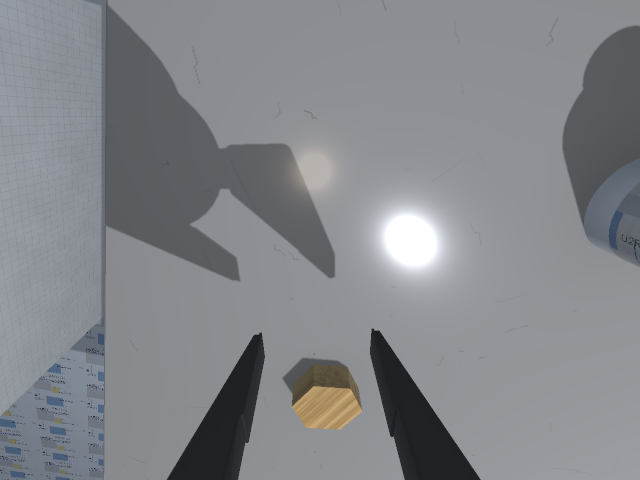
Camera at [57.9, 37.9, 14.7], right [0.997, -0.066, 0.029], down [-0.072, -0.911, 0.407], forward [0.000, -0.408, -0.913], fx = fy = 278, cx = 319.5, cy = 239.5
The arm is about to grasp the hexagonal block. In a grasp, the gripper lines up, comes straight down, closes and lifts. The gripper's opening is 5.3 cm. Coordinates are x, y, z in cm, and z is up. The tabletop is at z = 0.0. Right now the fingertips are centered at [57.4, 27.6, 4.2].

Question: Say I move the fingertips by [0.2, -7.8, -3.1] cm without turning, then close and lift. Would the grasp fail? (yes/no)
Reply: no

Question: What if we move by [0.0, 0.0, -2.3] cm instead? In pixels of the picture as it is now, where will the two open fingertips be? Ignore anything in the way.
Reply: [269, 314] and [362, 311]

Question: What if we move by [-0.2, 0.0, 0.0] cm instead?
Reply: [259, 344] and [366, 341]

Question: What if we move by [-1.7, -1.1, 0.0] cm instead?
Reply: [232, 364] and [336, 360]

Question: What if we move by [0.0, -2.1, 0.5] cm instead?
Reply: [267, 383] and [372, 379]

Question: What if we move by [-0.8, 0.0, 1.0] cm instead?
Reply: [243, 361] and [357, 357]

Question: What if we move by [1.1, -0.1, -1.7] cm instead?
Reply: [288, 320] and [383, 317]

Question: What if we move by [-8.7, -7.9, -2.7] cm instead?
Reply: [161, 411] and [237, 408]
